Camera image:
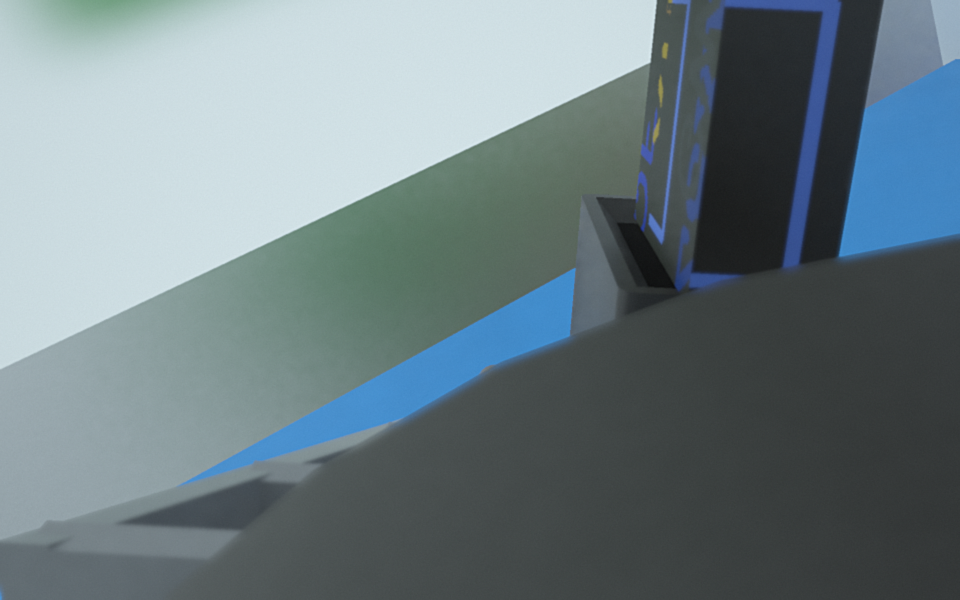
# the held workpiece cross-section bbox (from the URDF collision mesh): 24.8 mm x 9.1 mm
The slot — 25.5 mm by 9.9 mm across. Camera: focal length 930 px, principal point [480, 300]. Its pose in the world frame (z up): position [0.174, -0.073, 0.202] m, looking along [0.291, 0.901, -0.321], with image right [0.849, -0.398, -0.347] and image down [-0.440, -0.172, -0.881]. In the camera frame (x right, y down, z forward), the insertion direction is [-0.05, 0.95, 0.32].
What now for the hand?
Shift the held workpiece 1.8 mm left and 6.6 mm to the far side. Then guide it straight in.
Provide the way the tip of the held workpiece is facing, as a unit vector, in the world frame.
[-0.37, 0.14, -0.92]
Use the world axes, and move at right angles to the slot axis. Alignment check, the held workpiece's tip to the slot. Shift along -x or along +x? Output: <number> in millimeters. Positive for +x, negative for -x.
2.8
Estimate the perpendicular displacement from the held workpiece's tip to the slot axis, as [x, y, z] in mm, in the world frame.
[2.8, 6.3, -0.2]
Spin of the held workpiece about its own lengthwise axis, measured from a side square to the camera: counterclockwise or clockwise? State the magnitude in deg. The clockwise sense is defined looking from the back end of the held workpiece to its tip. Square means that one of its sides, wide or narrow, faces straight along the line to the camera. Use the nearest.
14 deg counterclockwise
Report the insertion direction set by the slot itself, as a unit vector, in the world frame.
[-0.37, 0.14, -0.92]
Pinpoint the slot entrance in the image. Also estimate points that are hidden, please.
[694, 238]
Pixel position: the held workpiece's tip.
[715, 258]
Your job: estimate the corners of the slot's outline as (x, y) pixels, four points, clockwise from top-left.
[618, 202], [719, 207], [799, 287], [660, 279]
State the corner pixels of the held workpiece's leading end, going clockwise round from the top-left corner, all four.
[634, 218], [736, 223], [828, 314], [686, 307]
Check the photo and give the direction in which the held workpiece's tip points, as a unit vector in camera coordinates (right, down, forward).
[-0.05, 0.95, 0.31]
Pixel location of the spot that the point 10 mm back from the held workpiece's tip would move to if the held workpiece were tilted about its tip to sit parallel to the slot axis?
[733, 127]
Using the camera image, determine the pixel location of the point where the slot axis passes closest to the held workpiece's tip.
[695, 236]
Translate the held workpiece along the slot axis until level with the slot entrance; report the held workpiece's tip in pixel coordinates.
[715, 260]
